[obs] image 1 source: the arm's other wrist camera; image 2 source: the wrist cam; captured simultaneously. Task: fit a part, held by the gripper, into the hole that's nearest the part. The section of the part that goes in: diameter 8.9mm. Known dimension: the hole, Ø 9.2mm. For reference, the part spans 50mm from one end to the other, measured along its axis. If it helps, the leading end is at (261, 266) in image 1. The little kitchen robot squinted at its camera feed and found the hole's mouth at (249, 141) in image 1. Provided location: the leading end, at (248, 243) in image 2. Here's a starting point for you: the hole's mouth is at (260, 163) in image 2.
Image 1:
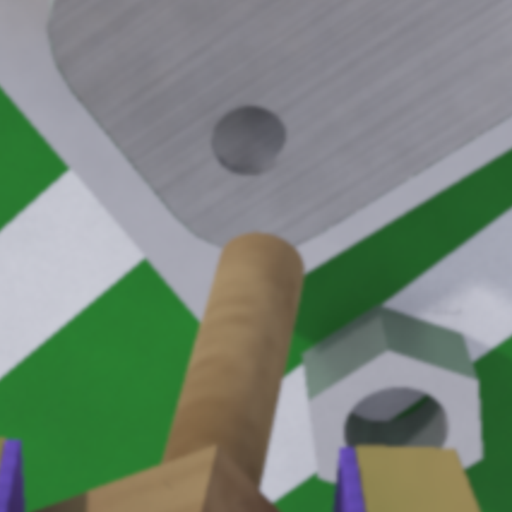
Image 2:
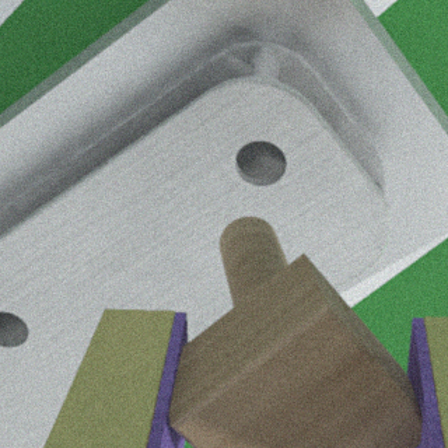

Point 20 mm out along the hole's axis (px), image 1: (255, 217)
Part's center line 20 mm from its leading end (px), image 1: (228, 406)
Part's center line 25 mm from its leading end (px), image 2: (272, 318)
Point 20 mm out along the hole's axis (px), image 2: (254, 224)
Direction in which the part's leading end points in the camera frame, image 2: [-0.17, -0.35, 0.92]
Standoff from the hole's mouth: 27.9 mm
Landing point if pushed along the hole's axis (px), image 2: (258, 156)
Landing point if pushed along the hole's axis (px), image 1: (252, 153)

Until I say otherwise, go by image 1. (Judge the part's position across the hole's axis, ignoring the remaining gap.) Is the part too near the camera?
No

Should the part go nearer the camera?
Yes

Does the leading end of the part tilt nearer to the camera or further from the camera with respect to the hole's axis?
Nearer

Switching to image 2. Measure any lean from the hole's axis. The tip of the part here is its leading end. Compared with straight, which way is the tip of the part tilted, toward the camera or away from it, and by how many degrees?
Away from the camera, 12.4°
